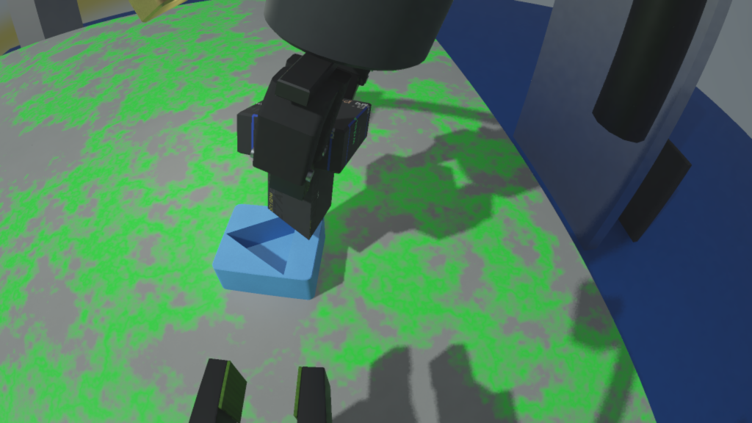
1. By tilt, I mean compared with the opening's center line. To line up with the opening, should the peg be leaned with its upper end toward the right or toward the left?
Its upper end should be leaned toward the left.
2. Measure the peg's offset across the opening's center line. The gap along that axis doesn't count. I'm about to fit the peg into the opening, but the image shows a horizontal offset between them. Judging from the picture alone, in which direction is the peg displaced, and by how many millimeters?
Right, 20 mm.
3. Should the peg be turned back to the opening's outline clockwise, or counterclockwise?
counterclockwise
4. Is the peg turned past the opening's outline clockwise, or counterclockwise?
clockwise
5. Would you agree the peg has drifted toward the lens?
No
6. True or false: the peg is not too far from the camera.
False
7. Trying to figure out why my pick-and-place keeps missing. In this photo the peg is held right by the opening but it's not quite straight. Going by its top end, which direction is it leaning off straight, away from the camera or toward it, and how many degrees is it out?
Away from the camera, 13°
